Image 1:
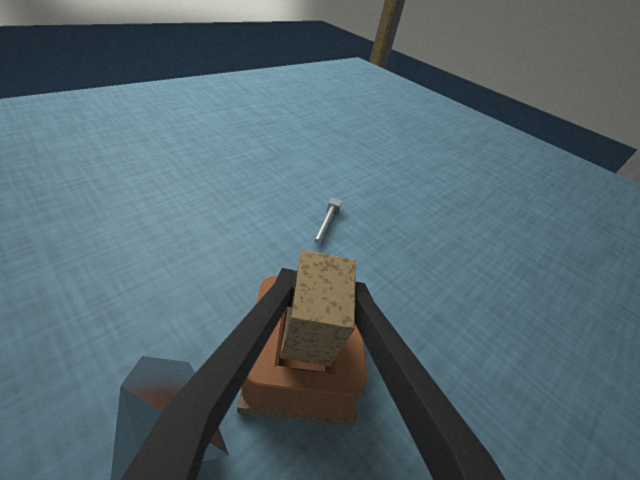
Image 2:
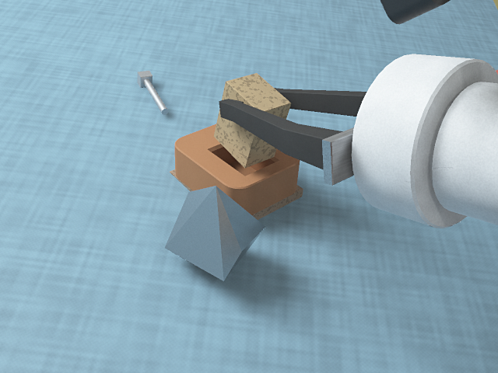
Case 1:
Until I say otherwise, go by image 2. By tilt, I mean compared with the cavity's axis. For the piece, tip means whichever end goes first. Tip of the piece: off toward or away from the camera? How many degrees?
Away, 7°
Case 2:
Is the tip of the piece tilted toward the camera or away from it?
away
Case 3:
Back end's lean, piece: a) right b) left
a
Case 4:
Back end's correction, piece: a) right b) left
b
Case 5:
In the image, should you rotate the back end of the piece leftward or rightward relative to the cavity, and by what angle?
Leftward, 9°
